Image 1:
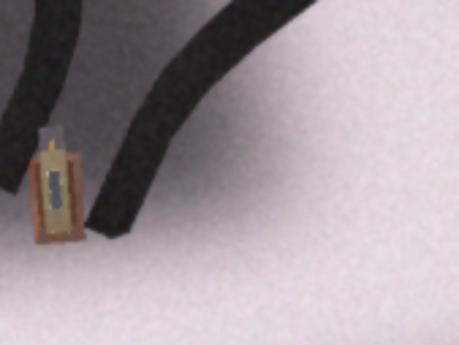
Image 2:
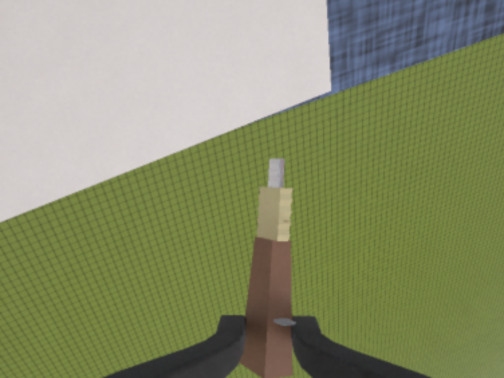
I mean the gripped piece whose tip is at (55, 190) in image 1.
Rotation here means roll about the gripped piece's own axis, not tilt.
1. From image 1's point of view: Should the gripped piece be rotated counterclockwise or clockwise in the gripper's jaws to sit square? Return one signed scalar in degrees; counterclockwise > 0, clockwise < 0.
-29
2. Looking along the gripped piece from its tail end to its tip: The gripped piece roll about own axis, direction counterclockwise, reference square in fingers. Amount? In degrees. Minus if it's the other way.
-29
